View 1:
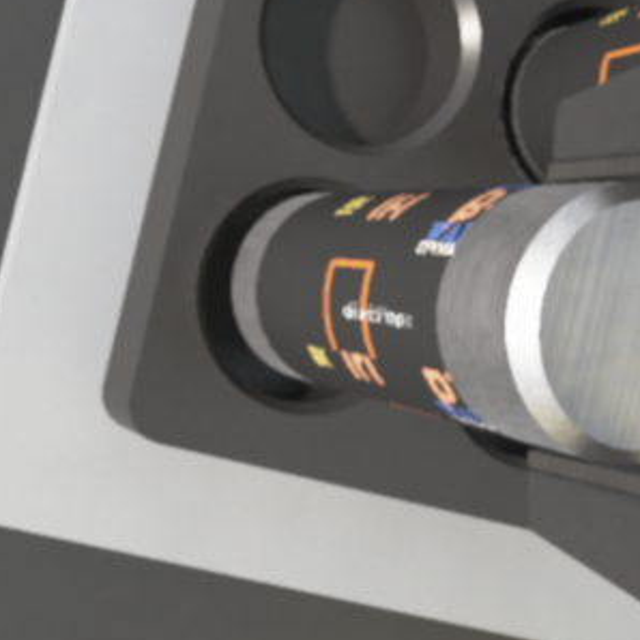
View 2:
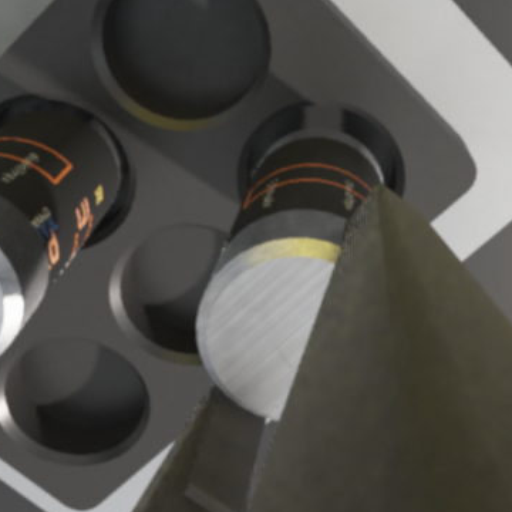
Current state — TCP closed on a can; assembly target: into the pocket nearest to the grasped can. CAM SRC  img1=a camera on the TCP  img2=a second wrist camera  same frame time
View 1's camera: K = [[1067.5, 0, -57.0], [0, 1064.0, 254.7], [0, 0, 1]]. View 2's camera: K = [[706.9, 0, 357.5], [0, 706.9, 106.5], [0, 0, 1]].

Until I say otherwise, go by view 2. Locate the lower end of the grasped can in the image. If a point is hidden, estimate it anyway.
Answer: (318,188)
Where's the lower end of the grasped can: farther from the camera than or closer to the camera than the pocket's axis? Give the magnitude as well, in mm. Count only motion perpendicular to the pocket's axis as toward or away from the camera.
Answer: 1.6 mm farther
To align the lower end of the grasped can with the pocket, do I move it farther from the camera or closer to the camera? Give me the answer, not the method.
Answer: closer
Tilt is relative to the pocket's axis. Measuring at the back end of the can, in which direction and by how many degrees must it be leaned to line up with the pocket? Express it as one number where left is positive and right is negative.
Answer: -2°
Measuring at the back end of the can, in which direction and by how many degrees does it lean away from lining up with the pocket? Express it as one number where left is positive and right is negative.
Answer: +2°
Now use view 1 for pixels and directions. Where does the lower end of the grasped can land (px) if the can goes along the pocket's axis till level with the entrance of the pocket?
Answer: (308,286)
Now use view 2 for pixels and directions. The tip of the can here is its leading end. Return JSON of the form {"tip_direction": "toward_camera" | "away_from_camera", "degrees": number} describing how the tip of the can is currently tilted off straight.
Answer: {"tip_direction": "away_from_camera", "degrees": 3}
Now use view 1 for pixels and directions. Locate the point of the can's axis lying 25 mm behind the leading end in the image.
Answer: (403,297)
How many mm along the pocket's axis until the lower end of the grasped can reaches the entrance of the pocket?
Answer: 1.0 mm
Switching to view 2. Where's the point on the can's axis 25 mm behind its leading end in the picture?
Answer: (313,228)
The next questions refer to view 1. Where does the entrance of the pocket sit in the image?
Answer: (310,295)
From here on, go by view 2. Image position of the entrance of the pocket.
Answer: (321,180)
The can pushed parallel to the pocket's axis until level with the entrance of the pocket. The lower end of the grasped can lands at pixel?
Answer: (318,186)
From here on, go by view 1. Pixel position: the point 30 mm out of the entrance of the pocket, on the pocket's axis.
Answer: (413,303)
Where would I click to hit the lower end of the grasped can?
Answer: (311,286)
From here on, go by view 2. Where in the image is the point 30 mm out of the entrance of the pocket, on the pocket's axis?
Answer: (318,237)
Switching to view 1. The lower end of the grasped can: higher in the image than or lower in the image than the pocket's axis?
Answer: higher
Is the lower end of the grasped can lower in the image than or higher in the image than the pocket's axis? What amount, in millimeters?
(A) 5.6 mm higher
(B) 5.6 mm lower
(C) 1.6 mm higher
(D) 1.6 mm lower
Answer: C
